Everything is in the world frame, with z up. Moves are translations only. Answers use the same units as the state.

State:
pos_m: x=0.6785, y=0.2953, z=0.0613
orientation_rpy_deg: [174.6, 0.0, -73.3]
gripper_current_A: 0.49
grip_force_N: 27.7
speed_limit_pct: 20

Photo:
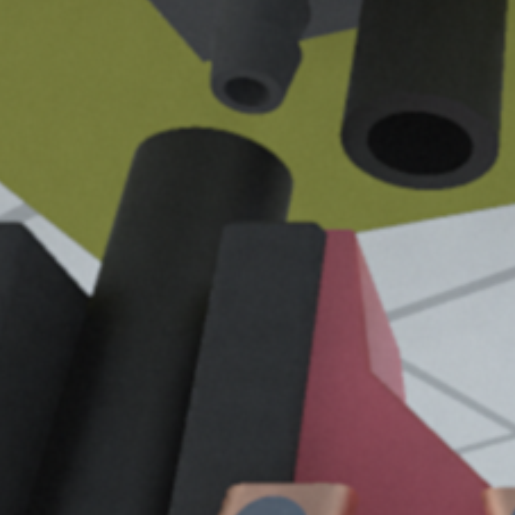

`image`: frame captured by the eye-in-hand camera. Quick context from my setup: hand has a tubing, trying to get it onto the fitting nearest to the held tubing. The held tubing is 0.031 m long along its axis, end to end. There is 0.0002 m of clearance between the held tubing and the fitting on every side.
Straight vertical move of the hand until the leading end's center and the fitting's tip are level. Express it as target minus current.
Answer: x=0.0000, y=0.0000, z=-0.0095
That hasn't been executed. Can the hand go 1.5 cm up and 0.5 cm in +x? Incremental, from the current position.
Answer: x=0.0050, y=0.0000, z=0.0150
